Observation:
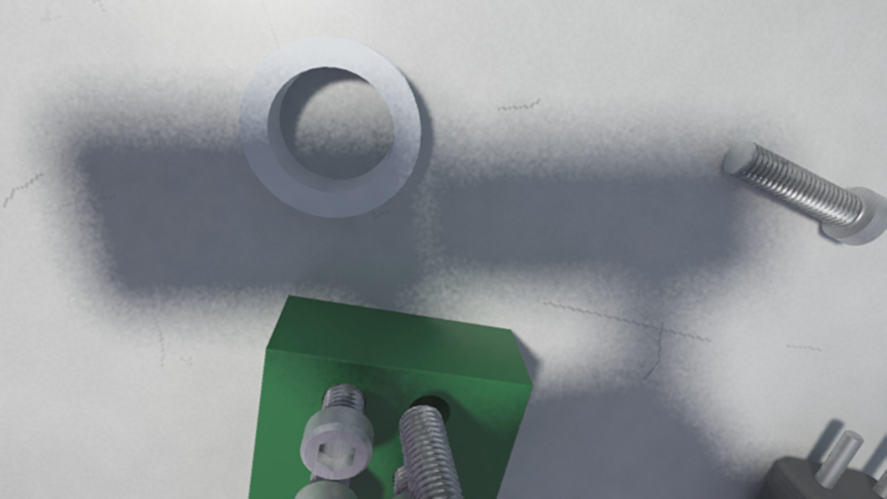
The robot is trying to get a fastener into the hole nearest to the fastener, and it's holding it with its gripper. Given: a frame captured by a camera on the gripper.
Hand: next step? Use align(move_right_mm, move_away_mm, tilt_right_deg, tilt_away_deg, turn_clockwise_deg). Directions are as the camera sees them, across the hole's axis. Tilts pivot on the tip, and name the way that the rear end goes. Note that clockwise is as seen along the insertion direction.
align(1.8, 6.3, -6, -2, 0)
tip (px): [420, 421]
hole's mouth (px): [429, 413]
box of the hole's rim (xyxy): [407, 395, 450, 430]
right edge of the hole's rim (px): [450, 411]
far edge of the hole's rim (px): [430, 430]
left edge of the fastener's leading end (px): [399, 425]
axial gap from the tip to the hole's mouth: 10.3 mm
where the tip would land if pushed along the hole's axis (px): [418, 387]
